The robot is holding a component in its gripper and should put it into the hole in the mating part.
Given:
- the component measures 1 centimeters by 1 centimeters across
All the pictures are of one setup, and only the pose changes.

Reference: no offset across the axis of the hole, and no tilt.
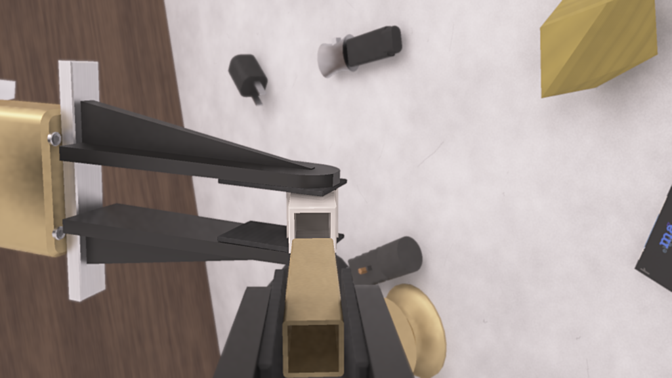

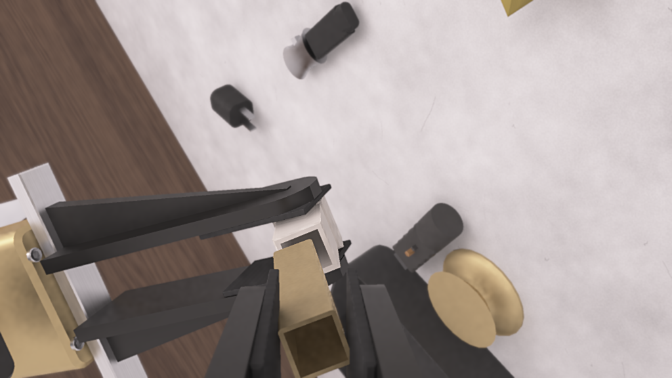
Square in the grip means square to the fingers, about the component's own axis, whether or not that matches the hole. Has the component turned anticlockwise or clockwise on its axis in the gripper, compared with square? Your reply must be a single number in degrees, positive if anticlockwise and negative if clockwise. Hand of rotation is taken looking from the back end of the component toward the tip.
19.0
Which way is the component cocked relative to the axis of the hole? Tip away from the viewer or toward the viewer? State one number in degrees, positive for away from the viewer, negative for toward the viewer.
2.4
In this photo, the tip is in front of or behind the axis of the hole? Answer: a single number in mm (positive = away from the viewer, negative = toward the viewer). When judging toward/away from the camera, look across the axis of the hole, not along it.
-1
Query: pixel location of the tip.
x=298, y=264
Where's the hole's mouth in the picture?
x=306, y=254
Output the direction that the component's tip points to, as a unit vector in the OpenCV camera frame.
[-0.13, -0.15, 0.98]
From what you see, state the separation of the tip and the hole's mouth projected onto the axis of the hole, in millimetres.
10
